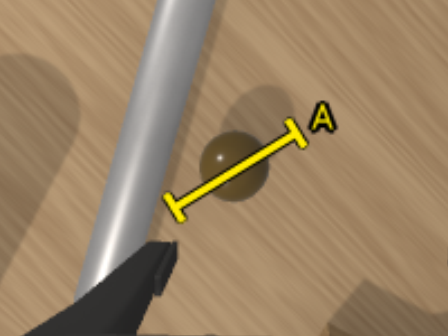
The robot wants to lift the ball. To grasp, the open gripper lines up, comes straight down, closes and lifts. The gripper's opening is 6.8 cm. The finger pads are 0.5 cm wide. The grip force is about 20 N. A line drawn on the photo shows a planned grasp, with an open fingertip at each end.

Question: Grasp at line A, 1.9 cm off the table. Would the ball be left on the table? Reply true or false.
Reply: false
